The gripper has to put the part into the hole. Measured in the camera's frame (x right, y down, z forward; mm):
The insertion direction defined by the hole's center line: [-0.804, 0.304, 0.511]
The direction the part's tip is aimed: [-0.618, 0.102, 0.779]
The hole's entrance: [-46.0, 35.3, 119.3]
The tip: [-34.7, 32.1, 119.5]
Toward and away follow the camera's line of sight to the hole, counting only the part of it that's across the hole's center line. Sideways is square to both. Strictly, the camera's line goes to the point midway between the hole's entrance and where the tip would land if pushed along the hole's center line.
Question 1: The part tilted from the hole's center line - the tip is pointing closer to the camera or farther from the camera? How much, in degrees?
Farther, 19°

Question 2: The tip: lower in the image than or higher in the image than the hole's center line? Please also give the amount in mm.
0 mm

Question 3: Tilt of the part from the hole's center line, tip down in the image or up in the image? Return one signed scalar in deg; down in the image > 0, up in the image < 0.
-11

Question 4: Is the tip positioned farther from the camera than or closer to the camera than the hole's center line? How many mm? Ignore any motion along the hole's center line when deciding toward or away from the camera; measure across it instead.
Farther, 6 mm
